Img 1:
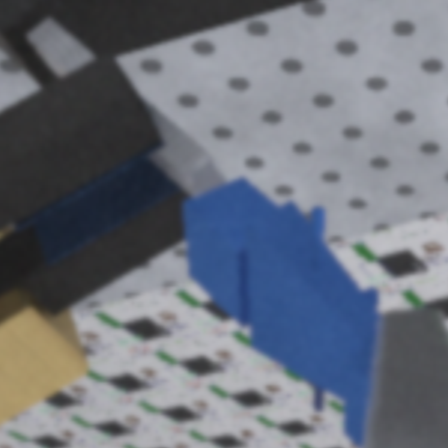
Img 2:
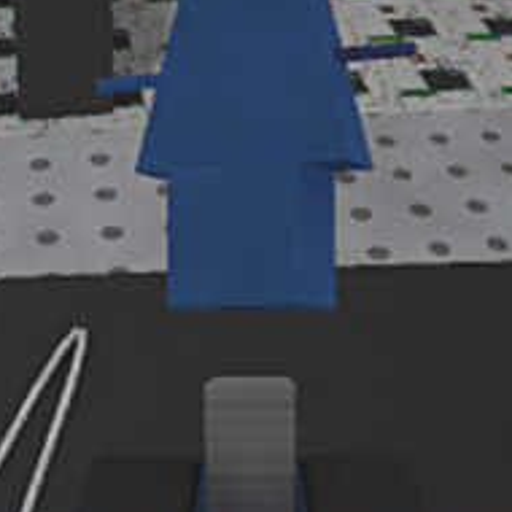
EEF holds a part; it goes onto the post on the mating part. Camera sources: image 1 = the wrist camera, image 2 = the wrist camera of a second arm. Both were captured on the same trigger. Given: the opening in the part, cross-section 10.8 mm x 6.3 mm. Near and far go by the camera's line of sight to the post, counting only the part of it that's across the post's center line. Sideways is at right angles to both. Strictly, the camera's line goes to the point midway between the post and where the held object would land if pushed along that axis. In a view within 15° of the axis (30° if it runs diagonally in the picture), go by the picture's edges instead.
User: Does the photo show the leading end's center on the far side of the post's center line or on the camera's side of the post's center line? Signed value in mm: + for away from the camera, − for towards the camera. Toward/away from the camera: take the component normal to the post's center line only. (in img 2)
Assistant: -4.8

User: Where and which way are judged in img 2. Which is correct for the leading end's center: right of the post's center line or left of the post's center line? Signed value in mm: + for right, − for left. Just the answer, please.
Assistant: 0.3

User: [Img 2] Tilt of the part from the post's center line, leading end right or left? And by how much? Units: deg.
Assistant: 1° left

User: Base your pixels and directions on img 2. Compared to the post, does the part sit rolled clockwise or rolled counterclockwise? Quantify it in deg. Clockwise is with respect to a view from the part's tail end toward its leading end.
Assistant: 24° clockwise

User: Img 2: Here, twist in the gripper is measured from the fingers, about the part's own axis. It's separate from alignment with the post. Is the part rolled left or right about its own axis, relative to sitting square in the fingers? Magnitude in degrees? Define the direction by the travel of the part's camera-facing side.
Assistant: 2° left
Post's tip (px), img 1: (210,183)
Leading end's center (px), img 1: (215,226)
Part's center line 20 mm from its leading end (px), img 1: (286,289)
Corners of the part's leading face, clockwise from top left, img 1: (181,200), (244,174), (246,250), (187,278)
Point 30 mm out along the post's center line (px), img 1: (314,274)
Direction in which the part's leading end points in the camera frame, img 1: [-0.66, -0.45, 0.60]
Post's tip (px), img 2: (249,378)
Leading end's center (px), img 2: (251,308)
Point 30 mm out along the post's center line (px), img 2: (247,126)
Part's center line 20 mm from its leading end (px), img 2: (252,135)
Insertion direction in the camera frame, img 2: [0.01, 1.00, -0.01]
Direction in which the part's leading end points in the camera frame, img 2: [-0.01, 1.00, -0.02]
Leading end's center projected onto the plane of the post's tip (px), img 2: (252,379)
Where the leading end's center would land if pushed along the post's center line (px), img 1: (190,203)

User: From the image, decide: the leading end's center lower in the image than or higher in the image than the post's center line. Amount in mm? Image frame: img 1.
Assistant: 4.8 mm lower

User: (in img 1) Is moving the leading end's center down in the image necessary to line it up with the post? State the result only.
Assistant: No
